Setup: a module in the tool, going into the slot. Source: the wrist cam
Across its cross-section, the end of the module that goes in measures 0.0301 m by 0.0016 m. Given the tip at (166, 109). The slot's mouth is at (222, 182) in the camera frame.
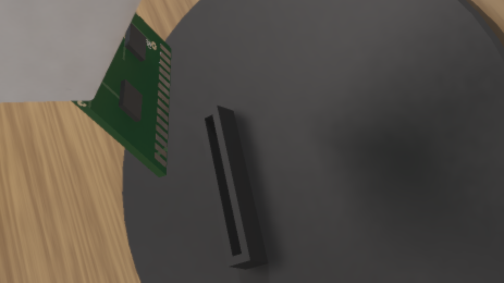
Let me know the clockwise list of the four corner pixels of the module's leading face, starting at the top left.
(165, 51), (172, 49), (167, 175), (159, 178)
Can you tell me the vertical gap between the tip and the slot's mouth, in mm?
28.5 mm
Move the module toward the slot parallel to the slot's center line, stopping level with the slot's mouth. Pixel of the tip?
(257, 137)
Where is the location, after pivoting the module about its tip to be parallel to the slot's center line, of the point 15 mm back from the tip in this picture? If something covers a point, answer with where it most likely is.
(109, 91)
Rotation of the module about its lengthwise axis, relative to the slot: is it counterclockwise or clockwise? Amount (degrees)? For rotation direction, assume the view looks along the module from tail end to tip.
0°
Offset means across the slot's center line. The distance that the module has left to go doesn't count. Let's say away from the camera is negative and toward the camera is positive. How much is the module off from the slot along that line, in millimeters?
+6.4 mm
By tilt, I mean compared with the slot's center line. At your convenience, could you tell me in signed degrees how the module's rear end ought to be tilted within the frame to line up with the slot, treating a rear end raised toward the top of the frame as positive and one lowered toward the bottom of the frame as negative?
-20°
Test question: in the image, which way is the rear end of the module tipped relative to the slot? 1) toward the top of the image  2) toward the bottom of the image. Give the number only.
1
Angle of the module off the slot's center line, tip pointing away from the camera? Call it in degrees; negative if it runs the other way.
-1
